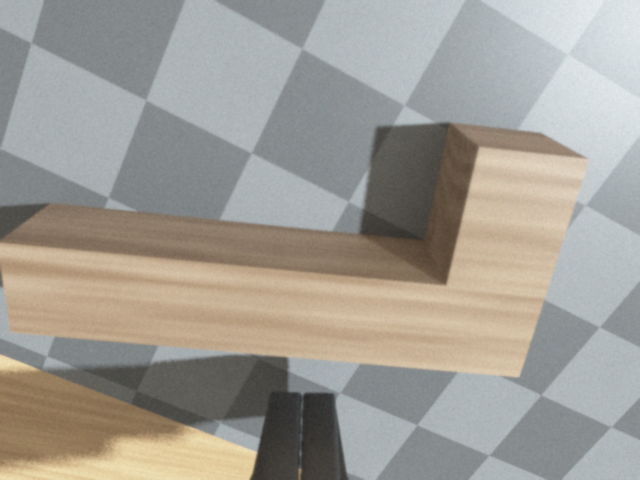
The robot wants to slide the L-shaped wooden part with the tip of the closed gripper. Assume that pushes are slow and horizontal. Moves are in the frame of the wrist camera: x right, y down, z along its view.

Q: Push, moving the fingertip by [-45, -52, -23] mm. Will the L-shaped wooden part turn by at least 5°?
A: Yes.

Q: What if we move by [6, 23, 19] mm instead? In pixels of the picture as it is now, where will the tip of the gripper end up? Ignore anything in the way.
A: [321, 475]

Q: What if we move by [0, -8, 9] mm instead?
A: [302, 386]

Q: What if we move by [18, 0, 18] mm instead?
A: [361, 403]

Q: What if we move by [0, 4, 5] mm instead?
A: [302, 430]

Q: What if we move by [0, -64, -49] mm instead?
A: [292, 168]
